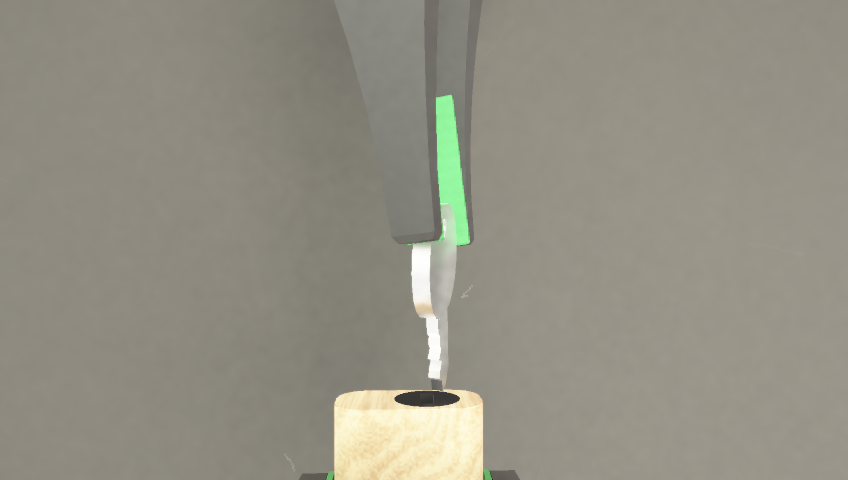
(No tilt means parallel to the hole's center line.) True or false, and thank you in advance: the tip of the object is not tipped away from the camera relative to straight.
False

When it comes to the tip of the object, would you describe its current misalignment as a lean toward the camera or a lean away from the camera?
Away

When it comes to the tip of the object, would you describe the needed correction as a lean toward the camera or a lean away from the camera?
Toward

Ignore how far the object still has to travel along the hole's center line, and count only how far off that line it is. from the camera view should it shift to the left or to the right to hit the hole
to the left

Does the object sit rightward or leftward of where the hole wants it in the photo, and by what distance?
Rightward, 3 mm

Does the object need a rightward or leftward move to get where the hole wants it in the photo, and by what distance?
Leftward, 3 mm

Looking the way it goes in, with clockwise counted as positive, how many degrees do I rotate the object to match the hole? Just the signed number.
-17

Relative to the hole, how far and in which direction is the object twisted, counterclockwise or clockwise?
It's twisted 17° clockwise.

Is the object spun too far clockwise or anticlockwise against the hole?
clockwise
